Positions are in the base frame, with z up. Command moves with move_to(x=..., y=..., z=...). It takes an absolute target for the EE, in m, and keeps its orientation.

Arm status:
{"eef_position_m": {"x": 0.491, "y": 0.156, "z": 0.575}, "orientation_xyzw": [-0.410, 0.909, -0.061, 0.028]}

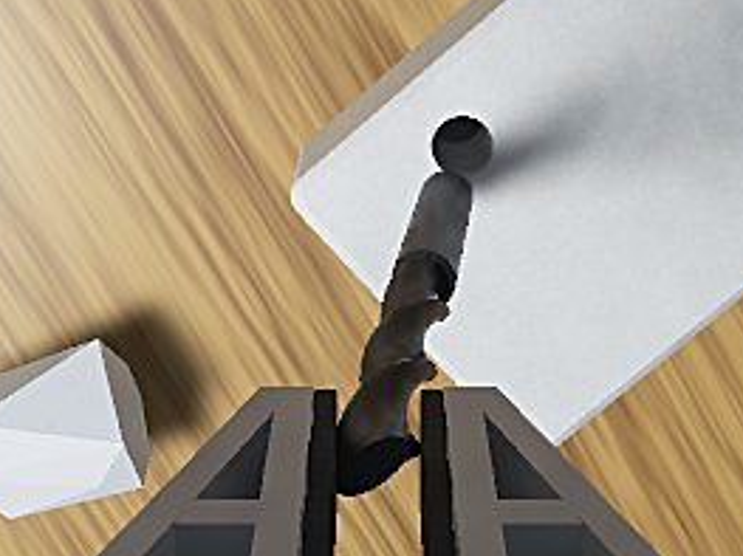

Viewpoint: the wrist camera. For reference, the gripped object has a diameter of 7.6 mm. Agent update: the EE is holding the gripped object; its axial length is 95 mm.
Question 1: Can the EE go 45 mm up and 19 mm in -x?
move_to(x=0.472, y=0.156, z=0.620)
